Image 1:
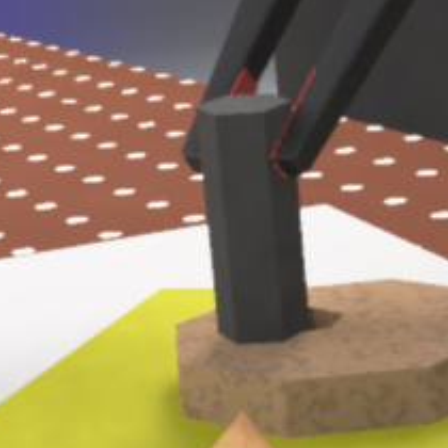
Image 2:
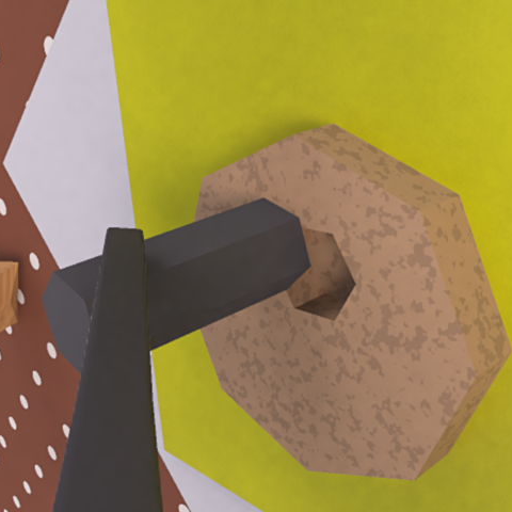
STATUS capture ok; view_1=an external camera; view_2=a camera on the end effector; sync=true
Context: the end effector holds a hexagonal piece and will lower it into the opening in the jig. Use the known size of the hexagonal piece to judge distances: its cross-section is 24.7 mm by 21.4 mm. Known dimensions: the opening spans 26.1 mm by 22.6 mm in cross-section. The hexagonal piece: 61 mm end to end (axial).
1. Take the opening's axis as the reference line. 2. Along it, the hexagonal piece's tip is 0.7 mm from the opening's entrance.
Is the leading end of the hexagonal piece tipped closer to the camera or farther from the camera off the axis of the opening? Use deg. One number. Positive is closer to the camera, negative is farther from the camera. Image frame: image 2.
3
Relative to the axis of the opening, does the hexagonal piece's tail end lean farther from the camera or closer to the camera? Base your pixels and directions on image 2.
Farther
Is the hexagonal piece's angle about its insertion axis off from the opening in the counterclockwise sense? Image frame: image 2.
No.
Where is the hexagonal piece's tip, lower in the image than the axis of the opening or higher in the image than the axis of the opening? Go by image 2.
Higher
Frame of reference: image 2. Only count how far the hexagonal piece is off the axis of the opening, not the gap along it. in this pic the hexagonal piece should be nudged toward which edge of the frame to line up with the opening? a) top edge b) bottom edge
b
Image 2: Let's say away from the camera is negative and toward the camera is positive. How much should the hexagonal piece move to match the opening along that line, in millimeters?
+7.1 mm
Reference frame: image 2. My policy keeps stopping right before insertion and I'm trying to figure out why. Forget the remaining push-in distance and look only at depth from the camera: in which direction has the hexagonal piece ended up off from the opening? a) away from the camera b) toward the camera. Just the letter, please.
a
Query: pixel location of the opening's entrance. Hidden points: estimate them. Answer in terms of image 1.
[297, 320]
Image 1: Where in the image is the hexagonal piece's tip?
[264, 330]
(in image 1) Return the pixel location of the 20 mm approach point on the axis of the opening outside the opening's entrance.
[291, 248]
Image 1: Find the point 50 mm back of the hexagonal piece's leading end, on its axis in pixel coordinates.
[247, 146]
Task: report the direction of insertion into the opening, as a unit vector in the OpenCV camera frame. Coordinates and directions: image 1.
[0.09, 0.96, 0.27]
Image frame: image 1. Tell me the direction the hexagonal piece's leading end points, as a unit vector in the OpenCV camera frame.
[0.08, 0.95, 0.32]
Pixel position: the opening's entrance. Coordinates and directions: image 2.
[312, 272]
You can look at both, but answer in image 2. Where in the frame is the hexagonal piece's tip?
[275, 244]
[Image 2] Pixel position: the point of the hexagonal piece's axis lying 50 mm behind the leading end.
[113, 309]
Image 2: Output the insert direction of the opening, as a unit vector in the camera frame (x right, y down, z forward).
[0.78, -0.31, 0.54]
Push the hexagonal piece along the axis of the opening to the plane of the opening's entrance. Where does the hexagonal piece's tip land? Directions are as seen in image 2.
[277, 243]
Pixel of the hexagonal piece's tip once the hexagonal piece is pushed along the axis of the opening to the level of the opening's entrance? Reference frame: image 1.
[264, 332]
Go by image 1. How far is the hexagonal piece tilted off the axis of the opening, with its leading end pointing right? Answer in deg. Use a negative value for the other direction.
0
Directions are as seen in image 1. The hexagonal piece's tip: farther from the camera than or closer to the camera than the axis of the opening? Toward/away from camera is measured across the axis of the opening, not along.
Closer
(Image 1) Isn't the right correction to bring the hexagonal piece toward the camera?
No
